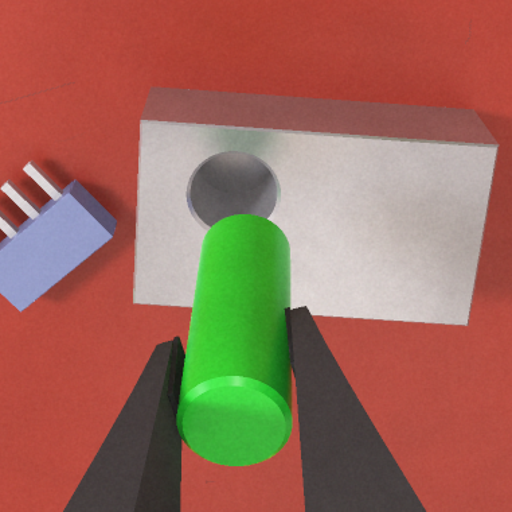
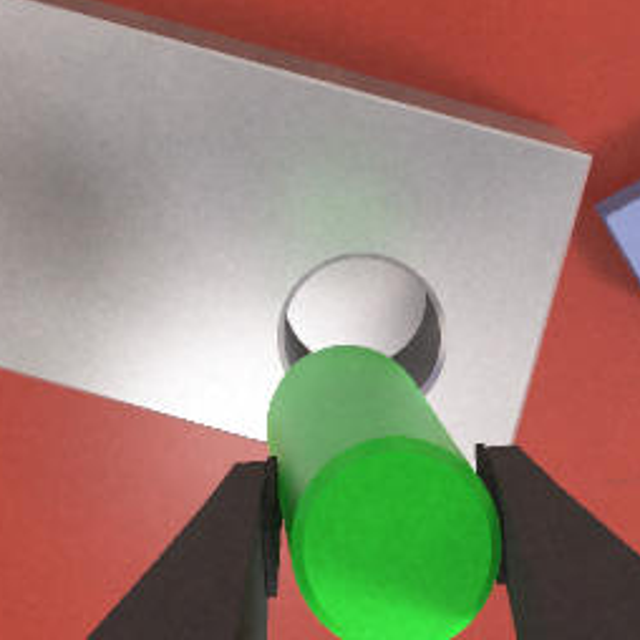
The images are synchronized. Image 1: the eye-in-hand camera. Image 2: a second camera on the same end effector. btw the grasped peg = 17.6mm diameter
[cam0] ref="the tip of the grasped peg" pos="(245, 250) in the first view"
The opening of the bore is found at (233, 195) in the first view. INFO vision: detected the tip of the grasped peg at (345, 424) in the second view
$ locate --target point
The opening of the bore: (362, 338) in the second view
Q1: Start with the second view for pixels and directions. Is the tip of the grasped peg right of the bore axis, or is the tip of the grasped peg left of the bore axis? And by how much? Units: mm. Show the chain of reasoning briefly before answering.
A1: Tip at (345, 424), bore at (362, 338)
Gap along the axis ≈ 31.4 mm
Pushed straight in, it lands at (337, 350)
Its miss has a component of 24.8 px left
Scale that way ≈ 7.86 px/mm
Offset = 24.8 / 7.86 = 3.2 mm
So: 3.2 mm left
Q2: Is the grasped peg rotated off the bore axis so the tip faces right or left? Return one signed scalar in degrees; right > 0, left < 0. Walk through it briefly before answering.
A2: Tip at (345, 424)
30 mm back along its center line: (374, 492)
If it were straight, that would be at (356, 522)
The difference has a component of 18.1 px right
At about 10.8 px/mm, that's 18.1 / 10.8 = 1.7 mm
Its rear end leans asin(1.7 / 30) = 3° that way, so its tip points left
So: -3
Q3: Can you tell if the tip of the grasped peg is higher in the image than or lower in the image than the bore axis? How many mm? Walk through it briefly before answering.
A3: Tip at (345, 424), bore at (362, 338)
Gap along the axis ≈ 31.4 mm
Pushed straight in, it lands at (337, 350)
Its miss has a component of 12.3 px down in the image
Scale that way ≈ 7.85 px/mm
Offset = 12.3 / 7.85 = 1.6 mm
So: 1.6 mm lower
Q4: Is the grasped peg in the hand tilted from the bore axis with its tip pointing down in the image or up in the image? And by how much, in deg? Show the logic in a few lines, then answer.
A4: Tip at (345, 424)
30 mm back along its center line: (374, 492)
If it were straight, that would be at (356, 522)
The difference has a component of 29.4 px up in the image
At about 10.8 px/mm, that's 29.4 / 10.8 = 2.7 mm
Its rear end leans asin(2.7 / 30) = 5° that way, so its tip points down in the image
So: 5° down
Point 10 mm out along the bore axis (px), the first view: (233, 213)
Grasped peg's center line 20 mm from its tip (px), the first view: (241, 311)
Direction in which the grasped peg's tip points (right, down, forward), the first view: [0.04, -0.41, 0.91]
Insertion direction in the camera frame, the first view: [0.00, -0.32, 0.95]
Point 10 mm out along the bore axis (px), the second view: (365, 358)
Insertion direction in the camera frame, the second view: [0.02, 0.00, 1.00]
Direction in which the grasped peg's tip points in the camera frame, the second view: [-0.03, 0.09, 1.00]
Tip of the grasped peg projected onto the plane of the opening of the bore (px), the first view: (245, 186)
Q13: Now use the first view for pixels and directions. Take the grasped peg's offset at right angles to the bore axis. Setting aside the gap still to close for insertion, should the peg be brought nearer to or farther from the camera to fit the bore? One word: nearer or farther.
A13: farther
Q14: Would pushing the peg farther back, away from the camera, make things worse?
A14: No
